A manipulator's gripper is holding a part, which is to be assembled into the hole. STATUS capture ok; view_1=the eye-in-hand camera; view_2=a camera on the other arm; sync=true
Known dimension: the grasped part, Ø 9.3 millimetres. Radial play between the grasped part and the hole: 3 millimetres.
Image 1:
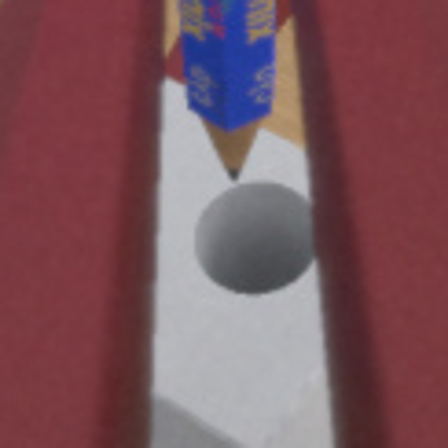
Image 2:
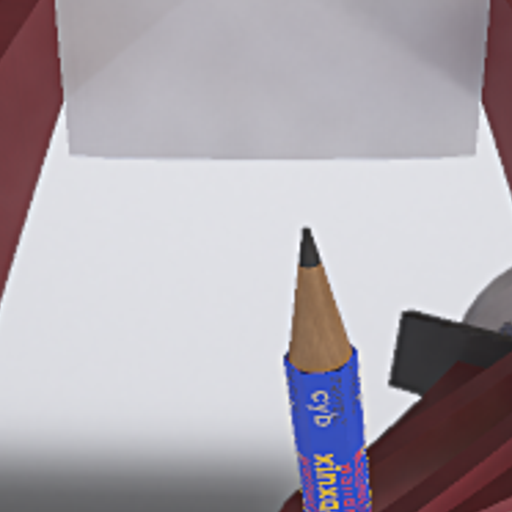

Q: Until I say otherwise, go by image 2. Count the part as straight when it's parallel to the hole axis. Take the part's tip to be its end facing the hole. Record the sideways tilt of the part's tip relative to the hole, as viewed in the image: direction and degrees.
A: Left, 6°

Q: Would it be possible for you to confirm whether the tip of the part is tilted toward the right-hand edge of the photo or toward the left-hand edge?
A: It is tilted toward the left-hand edge.

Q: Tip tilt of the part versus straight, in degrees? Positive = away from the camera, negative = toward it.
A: +4°

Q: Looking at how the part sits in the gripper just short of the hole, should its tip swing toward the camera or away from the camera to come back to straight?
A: Its tip should swing 4° toward the camera.

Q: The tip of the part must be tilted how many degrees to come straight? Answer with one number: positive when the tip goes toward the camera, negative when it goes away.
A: +4°
